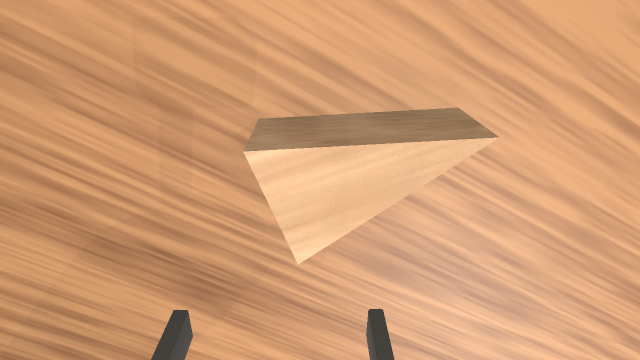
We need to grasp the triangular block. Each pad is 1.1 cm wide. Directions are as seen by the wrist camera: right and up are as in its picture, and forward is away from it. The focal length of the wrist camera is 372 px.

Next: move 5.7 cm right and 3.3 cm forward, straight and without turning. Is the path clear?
Yes

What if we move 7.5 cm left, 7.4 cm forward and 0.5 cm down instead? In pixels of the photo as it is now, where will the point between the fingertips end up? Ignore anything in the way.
(146, 275)

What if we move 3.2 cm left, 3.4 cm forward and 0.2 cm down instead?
(207, 294)

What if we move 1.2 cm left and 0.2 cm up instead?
(241, 312)

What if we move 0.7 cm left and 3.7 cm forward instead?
(271, 285)

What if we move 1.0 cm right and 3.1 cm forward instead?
(314, 290)

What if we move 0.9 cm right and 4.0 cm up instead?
(310, 189)

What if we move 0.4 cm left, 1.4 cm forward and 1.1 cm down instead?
(271, 338)
